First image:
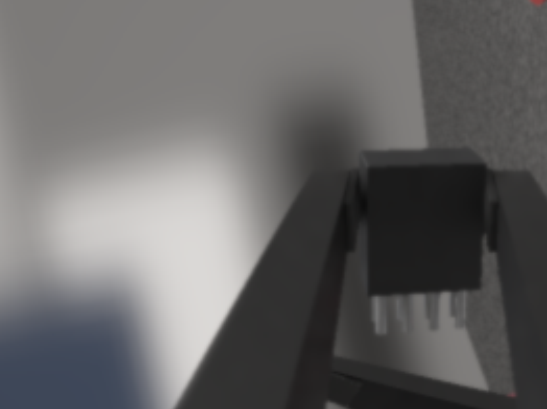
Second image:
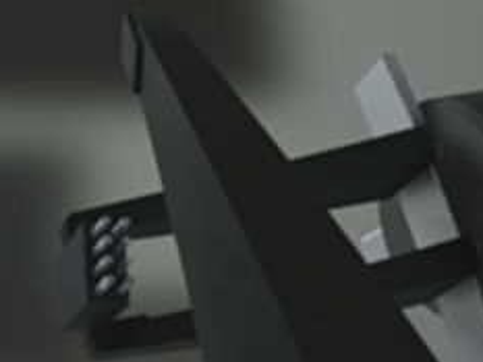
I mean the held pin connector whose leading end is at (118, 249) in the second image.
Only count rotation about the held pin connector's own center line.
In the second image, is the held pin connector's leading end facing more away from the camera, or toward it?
toward
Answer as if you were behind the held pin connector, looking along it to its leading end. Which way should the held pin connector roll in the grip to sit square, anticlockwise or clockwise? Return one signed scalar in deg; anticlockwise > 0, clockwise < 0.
-11
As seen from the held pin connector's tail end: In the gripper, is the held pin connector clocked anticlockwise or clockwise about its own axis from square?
anticlockwise
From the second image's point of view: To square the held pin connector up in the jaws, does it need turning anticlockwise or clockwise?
anticlockwise
